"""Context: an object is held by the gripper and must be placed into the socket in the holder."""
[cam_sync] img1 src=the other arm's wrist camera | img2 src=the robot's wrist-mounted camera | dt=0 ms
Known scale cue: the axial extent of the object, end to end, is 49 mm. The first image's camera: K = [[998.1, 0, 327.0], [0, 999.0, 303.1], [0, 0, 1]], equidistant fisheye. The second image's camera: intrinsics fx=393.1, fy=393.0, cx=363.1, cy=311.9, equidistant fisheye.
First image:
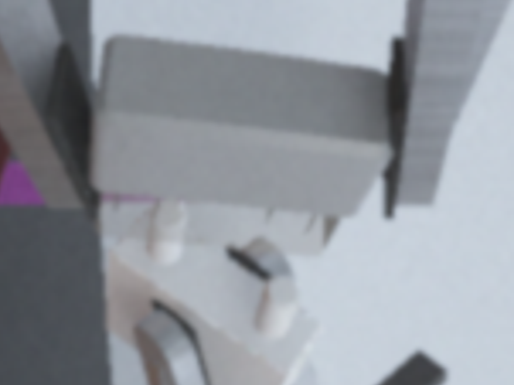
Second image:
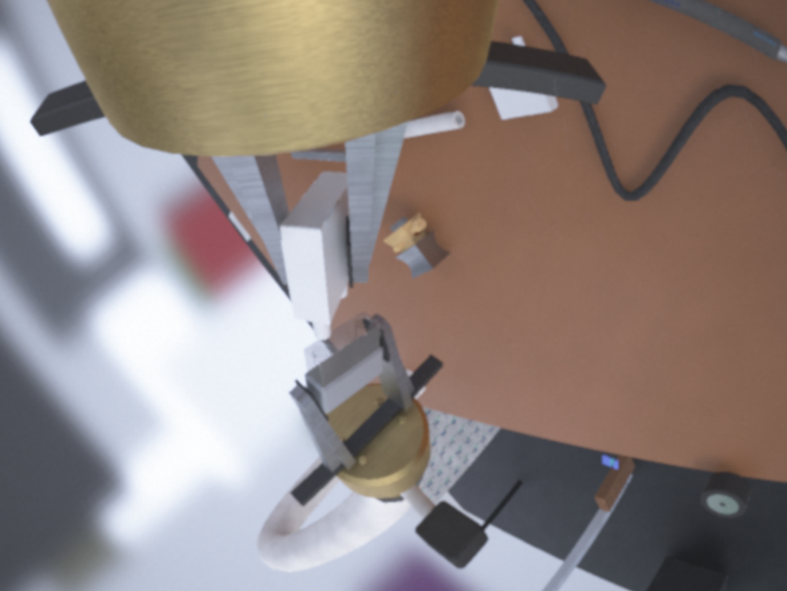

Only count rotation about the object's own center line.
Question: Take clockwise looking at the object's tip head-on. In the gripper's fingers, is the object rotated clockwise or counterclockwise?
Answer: counterclockwise
